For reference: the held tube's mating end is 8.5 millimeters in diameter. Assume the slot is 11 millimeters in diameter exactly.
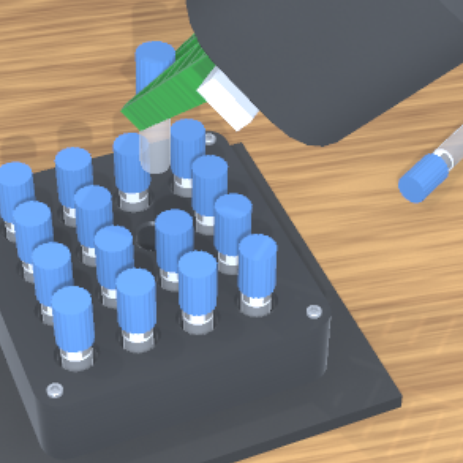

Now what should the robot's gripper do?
Swing the held tube's top 3° toward the camera, pivoting on its leading end. Move the held tube 1.1 mm left. Then slide it straight in.
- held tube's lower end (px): (155, 165)
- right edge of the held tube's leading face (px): (168, 165)
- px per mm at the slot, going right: 3.4
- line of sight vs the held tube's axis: 52°
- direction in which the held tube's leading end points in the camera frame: [-0.06, 0.74, 0.67]
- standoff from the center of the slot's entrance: 28.4 mm
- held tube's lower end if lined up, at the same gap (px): (151, 164)
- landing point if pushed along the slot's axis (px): (158, 237)
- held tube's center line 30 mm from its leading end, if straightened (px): (152, 81)
